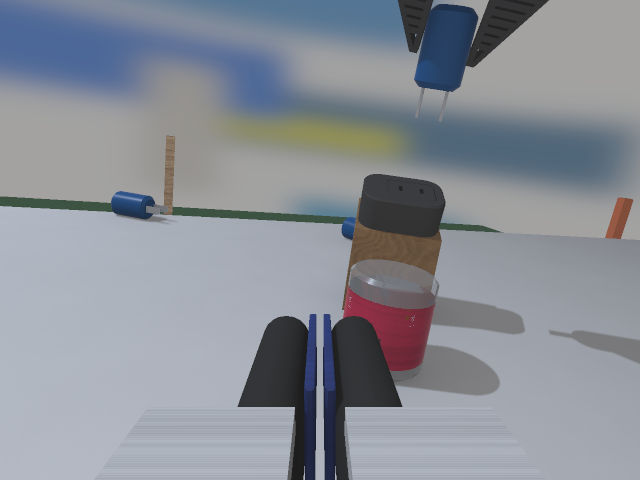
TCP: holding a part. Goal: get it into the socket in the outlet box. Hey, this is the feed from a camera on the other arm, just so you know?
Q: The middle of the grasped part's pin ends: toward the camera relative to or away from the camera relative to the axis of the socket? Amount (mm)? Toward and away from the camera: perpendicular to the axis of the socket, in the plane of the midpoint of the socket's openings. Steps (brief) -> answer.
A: Tip at (428, 119), socket at (411, 189)
Gap along the axis ≈ 42.9 mm
Pushed straight in, it lands at (411, 190)
Its miss has a component of 0.9 px toward the camera
Scale that way ≈ 0.65 px/mm
Offset = 0.9 / 0.65 = 1.4 mm
Answer: 1.4 mm toward
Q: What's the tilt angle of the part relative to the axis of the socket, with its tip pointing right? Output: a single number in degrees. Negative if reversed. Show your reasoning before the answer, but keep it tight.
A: Tip at (428, 119)
50 mm back along its center line: (453, 15)
If it were straight, that would be at (452, 14)
The difference has a component of 0.7 px right
At about 2.11 px/mm, that's 0.7 / 2.11 = 0.3 mm
Its back end leans asin(0.3 / 50) = 0° that way
Answer: 0
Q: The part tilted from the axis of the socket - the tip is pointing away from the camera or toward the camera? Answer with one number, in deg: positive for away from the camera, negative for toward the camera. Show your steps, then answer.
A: If it were straight, the part would be seen about 77° from end-on
It's seen about 84° from end-on
Its back end leans 84 - 77 = 7° away from the camera, so its tip points toward the camera
Answer: -7
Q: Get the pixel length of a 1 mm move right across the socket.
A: 1.7
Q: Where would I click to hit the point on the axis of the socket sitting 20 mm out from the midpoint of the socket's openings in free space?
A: (418, 158)
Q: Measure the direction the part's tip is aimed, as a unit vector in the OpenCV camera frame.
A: [-0.13, 0.90, 0.42]
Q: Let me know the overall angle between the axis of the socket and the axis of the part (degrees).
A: 8
